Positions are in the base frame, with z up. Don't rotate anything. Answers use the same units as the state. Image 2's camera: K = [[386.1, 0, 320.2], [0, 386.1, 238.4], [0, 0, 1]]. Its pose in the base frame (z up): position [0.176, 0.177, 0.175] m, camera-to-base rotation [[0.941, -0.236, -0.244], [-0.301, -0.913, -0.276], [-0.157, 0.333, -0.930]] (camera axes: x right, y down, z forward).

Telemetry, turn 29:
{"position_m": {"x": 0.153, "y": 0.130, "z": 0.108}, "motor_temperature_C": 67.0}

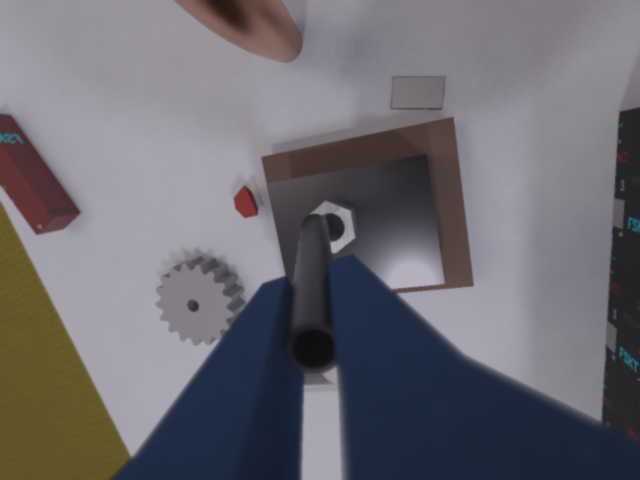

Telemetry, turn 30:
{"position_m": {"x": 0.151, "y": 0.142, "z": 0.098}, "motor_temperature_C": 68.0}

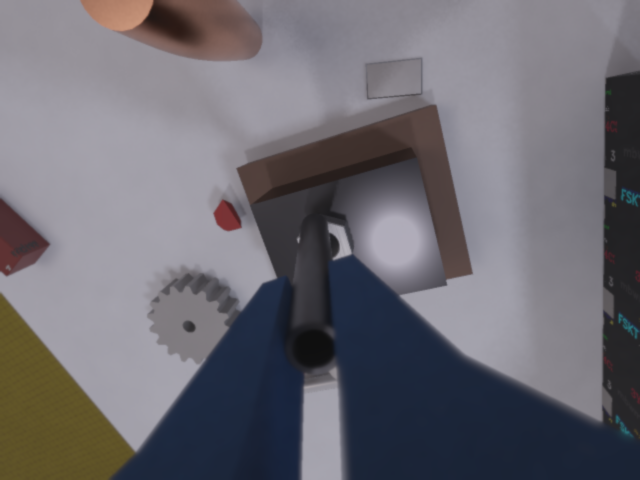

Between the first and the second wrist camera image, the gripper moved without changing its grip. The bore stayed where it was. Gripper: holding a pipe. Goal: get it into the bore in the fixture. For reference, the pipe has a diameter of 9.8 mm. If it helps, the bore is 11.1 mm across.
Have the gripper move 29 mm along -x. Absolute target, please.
{"x": 0.122, "y": 0.142, "z": 0.098}

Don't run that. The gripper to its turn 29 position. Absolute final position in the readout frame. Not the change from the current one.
{"x": 0.153, "y": 0.130, "z": 0.108}

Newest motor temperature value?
68.0 C
